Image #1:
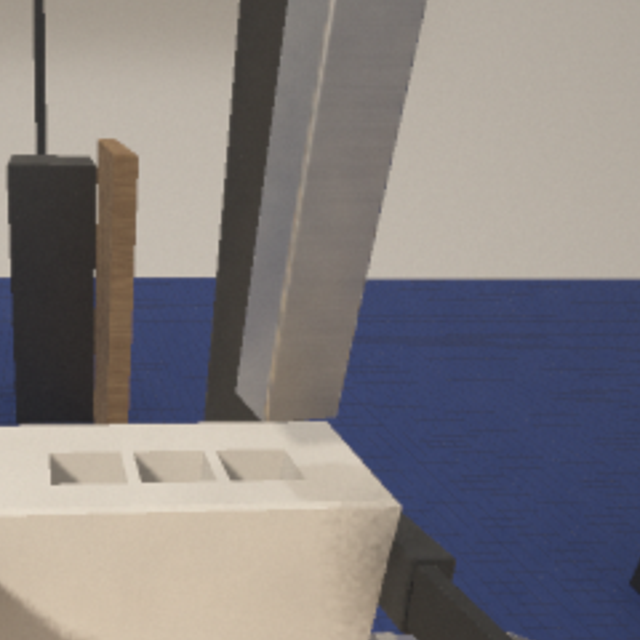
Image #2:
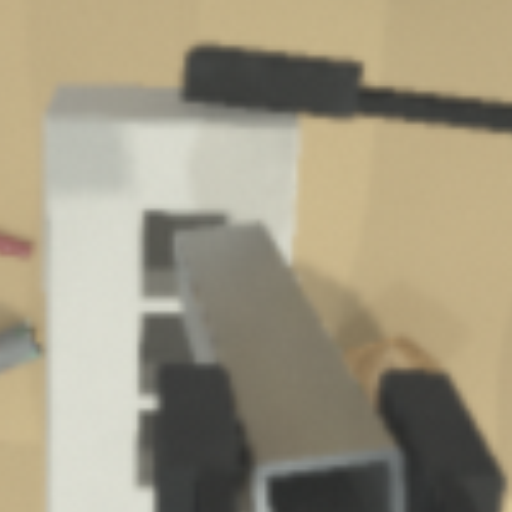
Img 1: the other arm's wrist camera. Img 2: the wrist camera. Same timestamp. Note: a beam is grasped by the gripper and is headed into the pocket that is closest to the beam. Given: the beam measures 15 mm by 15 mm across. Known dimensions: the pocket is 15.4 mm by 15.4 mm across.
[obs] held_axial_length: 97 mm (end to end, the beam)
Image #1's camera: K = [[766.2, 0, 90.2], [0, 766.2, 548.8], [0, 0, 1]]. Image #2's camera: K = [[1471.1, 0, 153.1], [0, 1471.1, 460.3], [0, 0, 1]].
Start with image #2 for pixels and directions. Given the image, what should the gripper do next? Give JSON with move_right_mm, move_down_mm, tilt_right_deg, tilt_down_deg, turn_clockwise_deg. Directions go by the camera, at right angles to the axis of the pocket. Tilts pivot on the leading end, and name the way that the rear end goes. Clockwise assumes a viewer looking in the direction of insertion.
{"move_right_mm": -5.8, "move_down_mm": 1.5, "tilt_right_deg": -4, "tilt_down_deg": 0, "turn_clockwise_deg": 8}
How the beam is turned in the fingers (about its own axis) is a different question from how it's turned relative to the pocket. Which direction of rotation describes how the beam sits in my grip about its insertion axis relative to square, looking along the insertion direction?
Counterclockwise
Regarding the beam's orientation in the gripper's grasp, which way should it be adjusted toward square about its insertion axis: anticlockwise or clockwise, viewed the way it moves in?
Clockwise
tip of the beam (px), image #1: (284, 403)
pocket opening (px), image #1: (258, 464)
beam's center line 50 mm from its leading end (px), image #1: (336, 104)
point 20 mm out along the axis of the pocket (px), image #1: (271, 371)
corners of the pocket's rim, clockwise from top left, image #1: (215, 450), (284, 449), (306, 479), (230, 481)
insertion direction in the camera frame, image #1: [-0.01, 0.86, 0.51]
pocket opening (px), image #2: (185, 256)
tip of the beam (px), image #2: (223, 271)
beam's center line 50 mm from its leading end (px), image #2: (266, 372)
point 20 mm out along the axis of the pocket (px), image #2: (188, 287)
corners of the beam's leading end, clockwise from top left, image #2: (172, 232), (265, 220), (273, 309), (182, 321)
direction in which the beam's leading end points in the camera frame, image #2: [-0.07, -0.38, 0.92]
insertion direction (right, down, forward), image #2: [0.00, -0.38, 0.92]
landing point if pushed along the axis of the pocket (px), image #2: (219, 247)
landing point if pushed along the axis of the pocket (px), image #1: (274, 476)
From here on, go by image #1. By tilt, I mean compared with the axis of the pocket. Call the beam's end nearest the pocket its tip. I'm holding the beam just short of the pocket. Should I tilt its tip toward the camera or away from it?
Toward the camera.
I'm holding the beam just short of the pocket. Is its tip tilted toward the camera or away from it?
Away from the camera.
